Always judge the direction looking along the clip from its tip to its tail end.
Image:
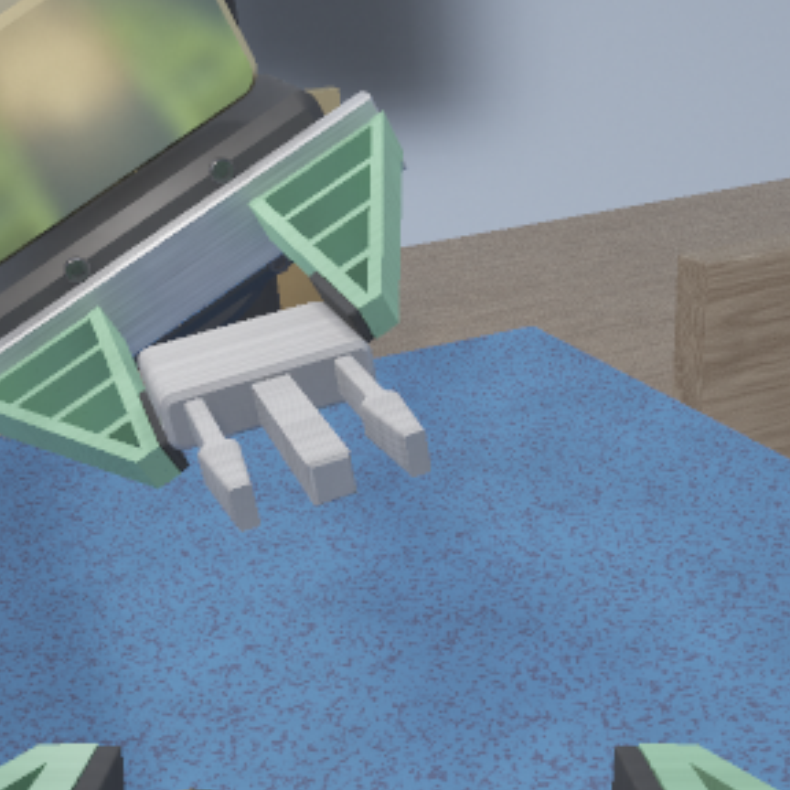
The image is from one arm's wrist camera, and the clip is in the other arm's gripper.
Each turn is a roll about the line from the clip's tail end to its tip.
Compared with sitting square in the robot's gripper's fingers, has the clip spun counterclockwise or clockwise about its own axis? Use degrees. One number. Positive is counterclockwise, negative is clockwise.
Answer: -20
